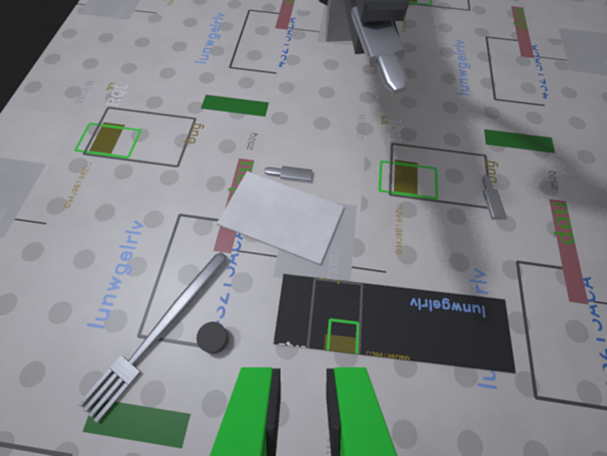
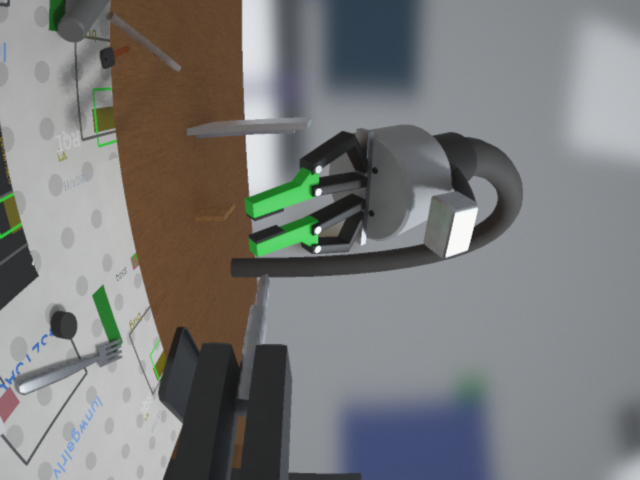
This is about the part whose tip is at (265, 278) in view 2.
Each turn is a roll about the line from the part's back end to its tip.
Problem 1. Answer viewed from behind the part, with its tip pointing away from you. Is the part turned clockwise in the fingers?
Yes

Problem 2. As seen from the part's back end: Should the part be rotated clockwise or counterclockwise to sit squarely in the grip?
Counterclockwise
